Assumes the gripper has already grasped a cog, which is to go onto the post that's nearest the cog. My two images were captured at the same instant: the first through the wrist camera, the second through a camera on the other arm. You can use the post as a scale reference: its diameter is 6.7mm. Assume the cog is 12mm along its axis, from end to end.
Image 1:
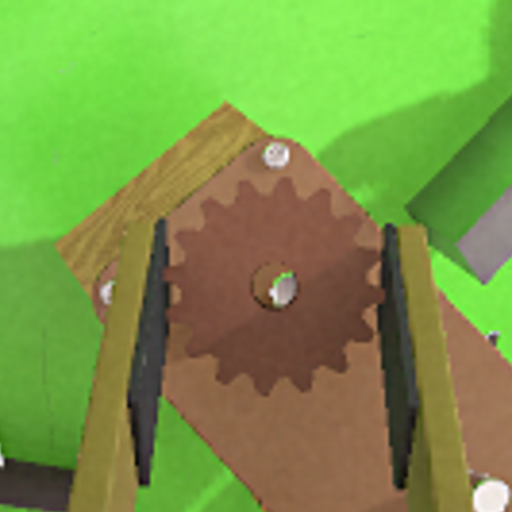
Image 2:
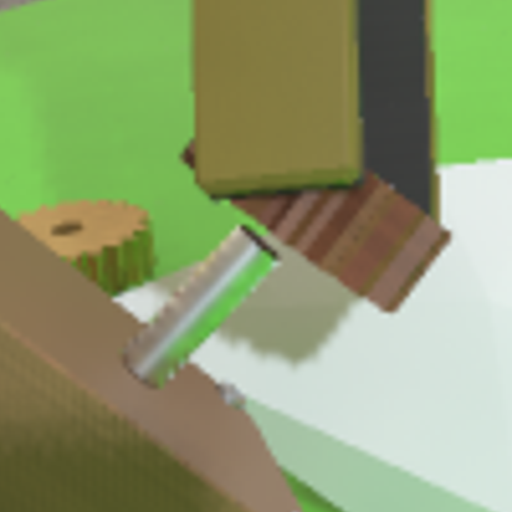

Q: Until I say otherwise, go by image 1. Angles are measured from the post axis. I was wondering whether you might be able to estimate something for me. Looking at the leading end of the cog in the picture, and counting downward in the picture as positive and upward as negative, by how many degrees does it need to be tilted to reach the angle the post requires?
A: +7°
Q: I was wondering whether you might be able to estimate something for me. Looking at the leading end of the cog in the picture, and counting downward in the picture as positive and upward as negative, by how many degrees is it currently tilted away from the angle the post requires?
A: -7°
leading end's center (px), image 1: (274, 285)
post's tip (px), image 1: (292, 292)
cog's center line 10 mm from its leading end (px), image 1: (274, 286)
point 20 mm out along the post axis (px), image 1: (294, 278)
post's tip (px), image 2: (262, 240)
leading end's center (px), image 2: (286, 235)
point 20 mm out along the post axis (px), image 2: (375, 120)
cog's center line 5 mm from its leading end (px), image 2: (311, 202)
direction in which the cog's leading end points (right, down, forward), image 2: [-0.61, 0.79, 0.12]
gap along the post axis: 2.2 mm
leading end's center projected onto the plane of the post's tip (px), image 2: (274, 248)
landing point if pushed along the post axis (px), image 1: (274, 286)
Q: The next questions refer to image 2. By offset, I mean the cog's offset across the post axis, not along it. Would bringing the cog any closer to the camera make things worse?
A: No
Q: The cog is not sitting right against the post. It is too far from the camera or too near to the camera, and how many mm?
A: Too far from the camera, by 2.5 mm.
